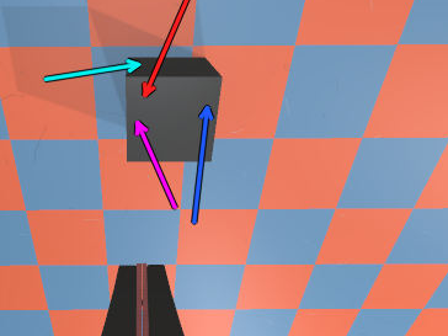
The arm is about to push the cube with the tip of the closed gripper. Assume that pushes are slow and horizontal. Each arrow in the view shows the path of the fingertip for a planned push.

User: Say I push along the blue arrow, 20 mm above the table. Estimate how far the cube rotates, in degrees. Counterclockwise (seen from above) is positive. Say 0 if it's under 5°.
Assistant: 41
